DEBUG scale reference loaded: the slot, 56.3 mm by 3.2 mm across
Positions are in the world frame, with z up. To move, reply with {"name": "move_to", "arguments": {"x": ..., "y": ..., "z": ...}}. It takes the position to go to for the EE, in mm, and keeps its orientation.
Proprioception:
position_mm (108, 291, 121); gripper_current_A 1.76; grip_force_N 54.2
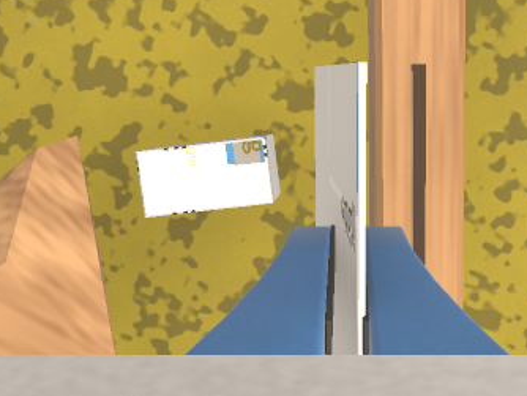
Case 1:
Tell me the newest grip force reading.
54.2 N
